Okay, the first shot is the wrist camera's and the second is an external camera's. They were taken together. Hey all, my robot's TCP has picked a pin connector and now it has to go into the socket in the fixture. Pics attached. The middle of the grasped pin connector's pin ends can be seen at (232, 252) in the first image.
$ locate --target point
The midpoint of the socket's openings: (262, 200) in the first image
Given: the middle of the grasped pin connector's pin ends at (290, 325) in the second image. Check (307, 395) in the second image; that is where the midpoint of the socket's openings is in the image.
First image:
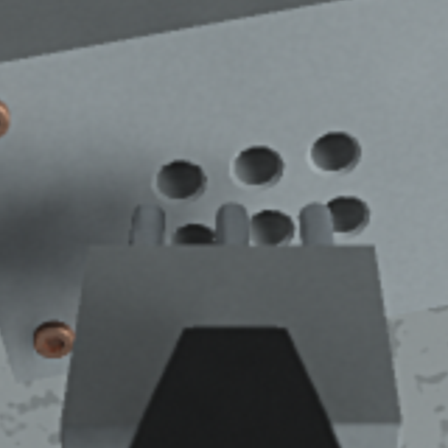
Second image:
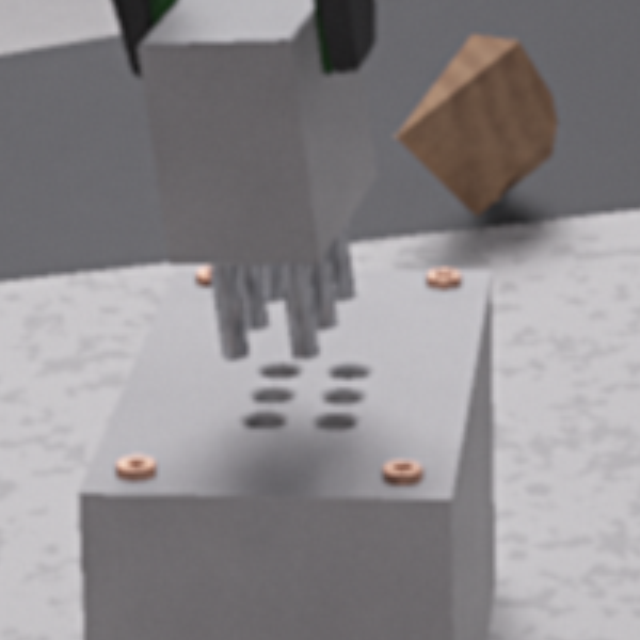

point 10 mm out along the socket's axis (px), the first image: (272, 258)
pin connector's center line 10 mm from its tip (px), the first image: (231, 309)
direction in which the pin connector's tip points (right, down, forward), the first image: [0.00, -0.46, 0.89]
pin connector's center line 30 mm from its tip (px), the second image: (255, 72)
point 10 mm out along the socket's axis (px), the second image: (305, 311)
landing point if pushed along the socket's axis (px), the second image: (292, 407)
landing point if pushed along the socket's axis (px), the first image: (224, 196)
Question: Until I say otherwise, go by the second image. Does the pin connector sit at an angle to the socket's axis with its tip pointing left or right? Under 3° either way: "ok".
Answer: right
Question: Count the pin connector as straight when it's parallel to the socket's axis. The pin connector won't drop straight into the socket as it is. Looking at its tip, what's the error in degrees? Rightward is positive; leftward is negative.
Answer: +5.9°
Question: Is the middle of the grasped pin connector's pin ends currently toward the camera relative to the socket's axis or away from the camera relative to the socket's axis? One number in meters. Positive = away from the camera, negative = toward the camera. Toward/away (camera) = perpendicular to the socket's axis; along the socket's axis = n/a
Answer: -0.0036
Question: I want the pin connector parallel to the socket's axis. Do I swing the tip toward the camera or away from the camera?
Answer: toward
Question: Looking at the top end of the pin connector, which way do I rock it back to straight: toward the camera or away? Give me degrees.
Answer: Away from the camera, 3.2°
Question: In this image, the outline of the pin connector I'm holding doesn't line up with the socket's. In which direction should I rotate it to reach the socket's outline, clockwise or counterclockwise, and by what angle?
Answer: Counterclockwise, 9.5°.
